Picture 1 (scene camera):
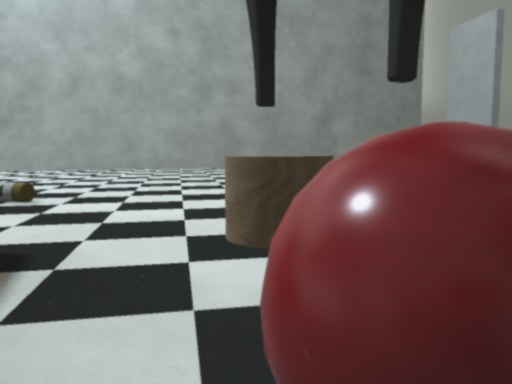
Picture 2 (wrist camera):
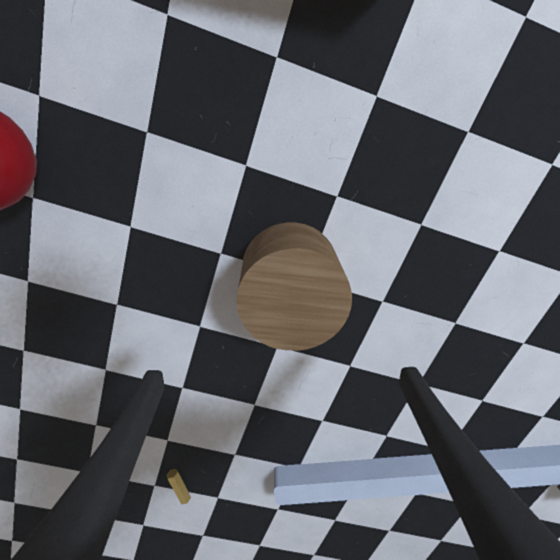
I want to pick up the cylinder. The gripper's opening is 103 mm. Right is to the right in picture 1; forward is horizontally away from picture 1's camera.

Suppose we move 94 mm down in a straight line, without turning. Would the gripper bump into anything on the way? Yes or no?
Yes
